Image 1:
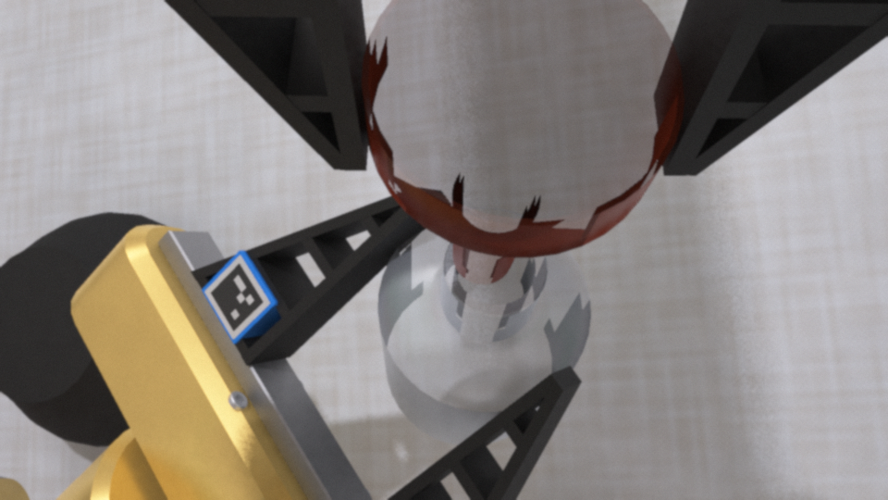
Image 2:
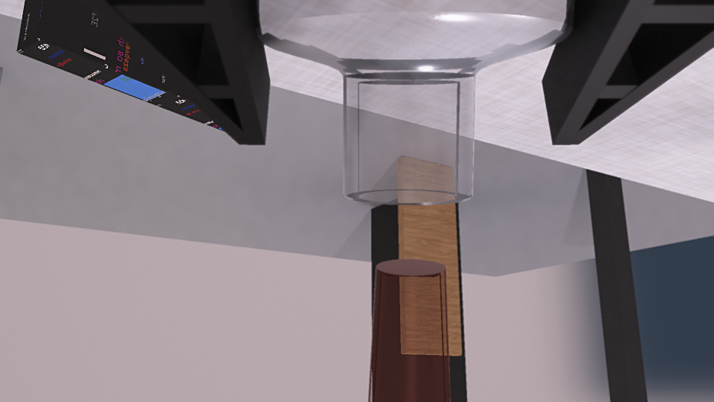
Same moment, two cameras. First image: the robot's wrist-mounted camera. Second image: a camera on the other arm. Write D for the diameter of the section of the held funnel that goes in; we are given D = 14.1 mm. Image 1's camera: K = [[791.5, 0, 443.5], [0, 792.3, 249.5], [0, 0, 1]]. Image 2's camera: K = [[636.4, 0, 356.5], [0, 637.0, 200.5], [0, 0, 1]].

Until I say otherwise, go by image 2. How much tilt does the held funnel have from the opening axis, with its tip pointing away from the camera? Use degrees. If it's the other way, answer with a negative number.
0
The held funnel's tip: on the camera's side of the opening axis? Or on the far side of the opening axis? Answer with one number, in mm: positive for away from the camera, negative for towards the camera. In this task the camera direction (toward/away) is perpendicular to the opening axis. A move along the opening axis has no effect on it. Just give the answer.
-4.1
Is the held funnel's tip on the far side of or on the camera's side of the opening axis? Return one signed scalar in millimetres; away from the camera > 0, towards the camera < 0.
-4.1
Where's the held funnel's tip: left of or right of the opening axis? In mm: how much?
right, 0.6 mm
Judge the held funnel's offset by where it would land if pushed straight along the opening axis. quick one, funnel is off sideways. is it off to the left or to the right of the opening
to the right
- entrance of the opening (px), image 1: (495, 266)
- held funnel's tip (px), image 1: (482, 256)
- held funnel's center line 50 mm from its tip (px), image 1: (514, 118)
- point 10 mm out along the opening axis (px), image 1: (500, 248)
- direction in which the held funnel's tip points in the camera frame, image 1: [-0.04, 0.37, 0.93]
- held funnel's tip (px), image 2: (410, 266)
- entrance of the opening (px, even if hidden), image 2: (407, 196)
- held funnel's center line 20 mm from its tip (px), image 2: (409, 384)
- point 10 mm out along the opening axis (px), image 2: (406, 255)
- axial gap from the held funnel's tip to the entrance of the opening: 10.9 mm
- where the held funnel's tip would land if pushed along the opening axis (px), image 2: (411, 199)
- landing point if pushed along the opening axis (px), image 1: (478, 275)
